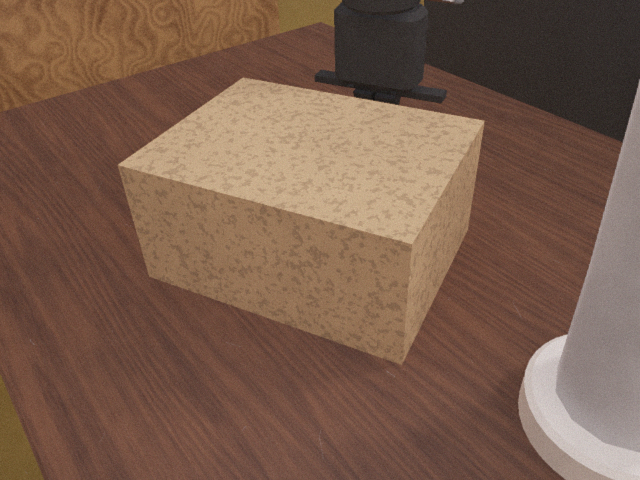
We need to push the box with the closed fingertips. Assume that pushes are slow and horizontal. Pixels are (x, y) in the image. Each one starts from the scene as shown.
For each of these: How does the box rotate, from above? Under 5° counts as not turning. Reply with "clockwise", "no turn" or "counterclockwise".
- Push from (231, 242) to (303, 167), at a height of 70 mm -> no turn
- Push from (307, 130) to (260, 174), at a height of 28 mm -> counterclockwise
